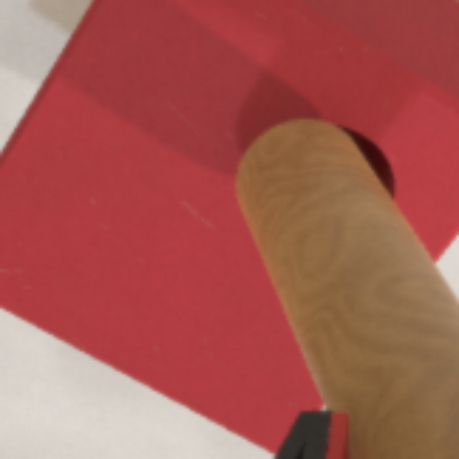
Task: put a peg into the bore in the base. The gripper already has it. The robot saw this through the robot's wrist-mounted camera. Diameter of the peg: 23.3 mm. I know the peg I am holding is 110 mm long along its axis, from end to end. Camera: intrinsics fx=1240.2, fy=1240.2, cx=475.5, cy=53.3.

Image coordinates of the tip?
x=300, y=178
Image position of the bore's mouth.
x=326, y=186
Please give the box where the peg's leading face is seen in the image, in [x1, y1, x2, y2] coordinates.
[236, 119, 361, 235]
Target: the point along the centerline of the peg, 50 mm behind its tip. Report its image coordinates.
x=379, y=325
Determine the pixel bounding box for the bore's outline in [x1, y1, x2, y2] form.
[258, 124, 395, 245]
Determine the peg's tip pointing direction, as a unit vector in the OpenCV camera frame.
[-0.36, -0.34, 0.87]
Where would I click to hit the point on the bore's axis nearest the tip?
x=320, y=209
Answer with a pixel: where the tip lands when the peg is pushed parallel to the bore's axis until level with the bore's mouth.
x=306, y=156
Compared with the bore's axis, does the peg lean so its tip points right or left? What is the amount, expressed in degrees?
left, 20°
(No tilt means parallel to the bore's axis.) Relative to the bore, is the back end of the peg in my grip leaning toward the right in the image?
Yes
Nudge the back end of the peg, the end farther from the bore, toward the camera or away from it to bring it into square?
Away from it
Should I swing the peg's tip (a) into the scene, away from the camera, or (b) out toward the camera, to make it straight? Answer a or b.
b
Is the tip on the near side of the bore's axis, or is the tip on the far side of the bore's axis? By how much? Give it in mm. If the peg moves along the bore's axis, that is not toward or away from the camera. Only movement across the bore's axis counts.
near side, 5.1 mm
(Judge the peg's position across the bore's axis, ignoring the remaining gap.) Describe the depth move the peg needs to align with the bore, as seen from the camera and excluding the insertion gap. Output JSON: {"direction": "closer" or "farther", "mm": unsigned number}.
{"direction": "farther", "mm": 5.1}
